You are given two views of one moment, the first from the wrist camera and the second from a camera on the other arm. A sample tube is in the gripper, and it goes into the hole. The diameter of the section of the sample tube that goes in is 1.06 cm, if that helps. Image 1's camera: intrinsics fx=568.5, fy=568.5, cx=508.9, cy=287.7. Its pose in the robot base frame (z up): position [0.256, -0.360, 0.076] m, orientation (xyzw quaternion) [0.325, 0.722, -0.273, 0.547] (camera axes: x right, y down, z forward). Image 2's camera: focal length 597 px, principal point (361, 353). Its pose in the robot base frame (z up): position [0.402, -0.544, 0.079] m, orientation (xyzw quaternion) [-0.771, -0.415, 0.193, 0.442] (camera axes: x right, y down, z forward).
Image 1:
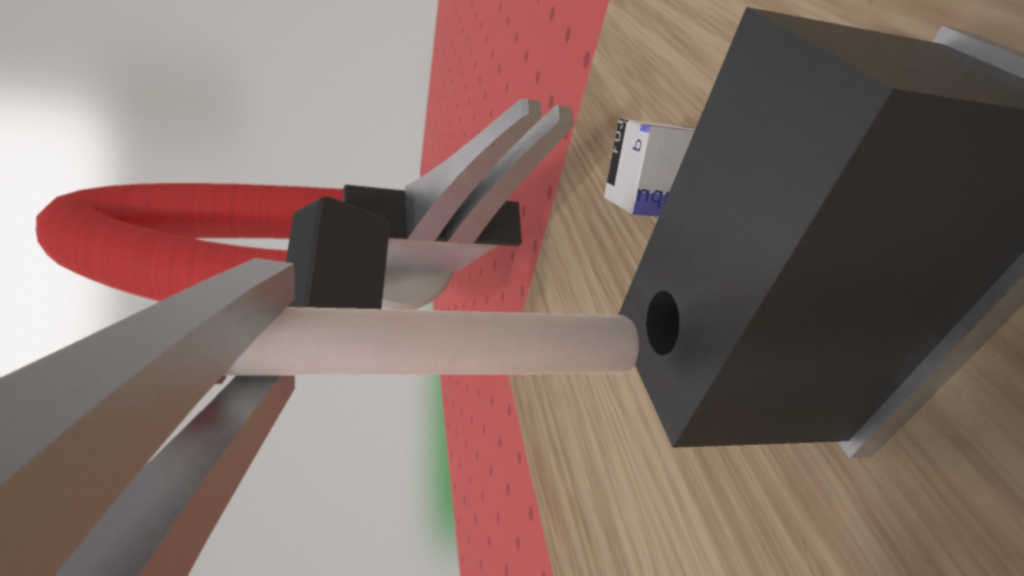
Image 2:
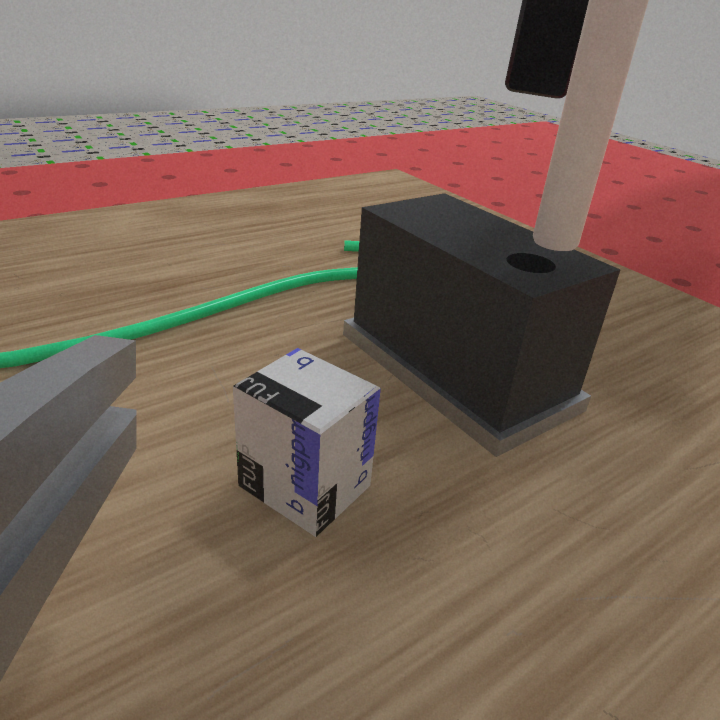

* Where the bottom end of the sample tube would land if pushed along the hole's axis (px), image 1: (657, 344)
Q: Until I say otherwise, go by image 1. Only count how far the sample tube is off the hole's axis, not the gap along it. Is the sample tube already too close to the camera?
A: No
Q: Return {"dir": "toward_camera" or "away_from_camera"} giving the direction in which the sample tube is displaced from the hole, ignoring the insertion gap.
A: {"dir": "away_from_camera"}
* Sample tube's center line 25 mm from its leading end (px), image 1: (492, 343)
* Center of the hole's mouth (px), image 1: (661, 322)
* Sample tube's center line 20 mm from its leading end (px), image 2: (577, 155)
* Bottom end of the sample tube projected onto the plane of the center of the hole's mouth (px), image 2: (548, 267)
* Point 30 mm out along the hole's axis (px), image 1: (502, 318)
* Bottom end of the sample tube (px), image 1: (626, 344)
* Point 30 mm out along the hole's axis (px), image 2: (561, 133)
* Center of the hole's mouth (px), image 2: (530, 262)
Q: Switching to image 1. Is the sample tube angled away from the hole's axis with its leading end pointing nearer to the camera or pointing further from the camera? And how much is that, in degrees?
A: 0°
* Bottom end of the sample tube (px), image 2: (554, 243)
